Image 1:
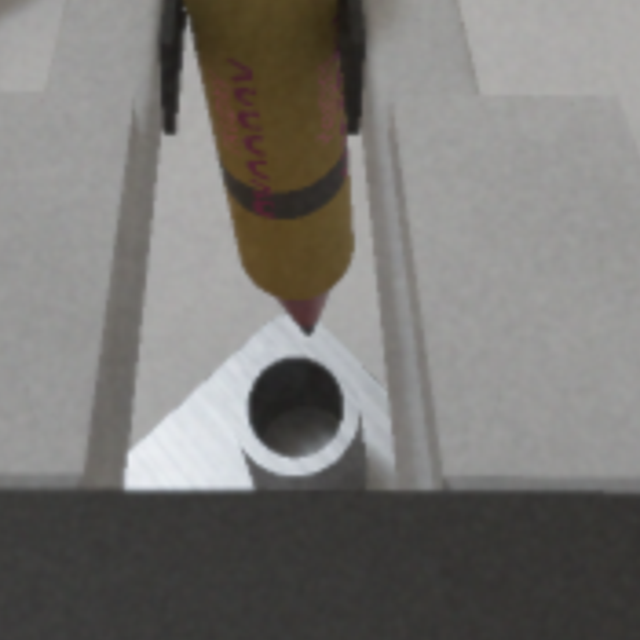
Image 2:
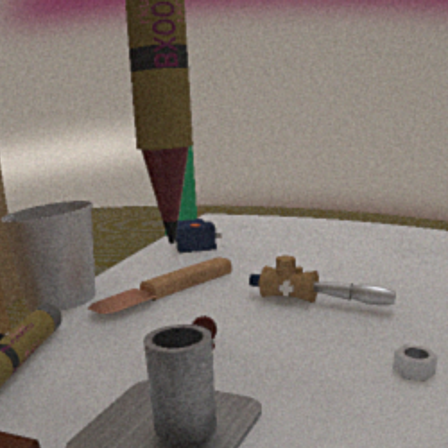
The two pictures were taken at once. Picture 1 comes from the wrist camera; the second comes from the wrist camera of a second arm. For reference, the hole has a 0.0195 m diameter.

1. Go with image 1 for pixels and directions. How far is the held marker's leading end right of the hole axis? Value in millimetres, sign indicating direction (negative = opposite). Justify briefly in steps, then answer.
Lower end at (308, 331), hole at (295, 405)
Gap along the axis ≈ 37.3 mm
Pushed straight in, it lands at (322, 408)
Its miss has a component of 26.0 px right
Scale that way ≈ 5.07 px/mm
Offset = 26.0 / 5.07 = 5.1 mm
=> 5.1
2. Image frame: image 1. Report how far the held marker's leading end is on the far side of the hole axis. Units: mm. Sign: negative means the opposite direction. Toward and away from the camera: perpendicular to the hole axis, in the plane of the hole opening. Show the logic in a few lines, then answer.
Image 1: lower end at (308, 331), hole at (295, 405)
Image 2: lower end at (172, 243), hole at (177, 337)
Let g be the gap along the axis, d the offset away from image 1's camera, and s the offset to the right in image 1
s ≈ 5.1 mm
In image 1 it looks 10.9 mm out along the axis: 0.34 g + 0.94 d - 0.03 s = 10.9
In image 2 it looks 32.2 mm out along the axis: 0.92 g + 0.19 d - 0.35 s = 32.2
Solving: g = 37.3 mm, d = -1.7 mm
=> -1.7
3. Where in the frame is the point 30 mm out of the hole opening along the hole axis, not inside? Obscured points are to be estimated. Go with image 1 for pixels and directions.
(281, 344)
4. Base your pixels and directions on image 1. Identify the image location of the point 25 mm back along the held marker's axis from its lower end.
(299, 267)
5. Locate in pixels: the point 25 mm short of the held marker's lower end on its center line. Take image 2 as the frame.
(166, 171)
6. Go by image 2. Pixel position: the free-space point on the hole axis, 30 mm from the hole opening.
(170, 260)
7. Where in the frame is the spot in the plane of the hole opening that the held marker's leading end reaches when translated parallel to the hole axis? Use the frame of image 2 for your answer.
(180, 342)
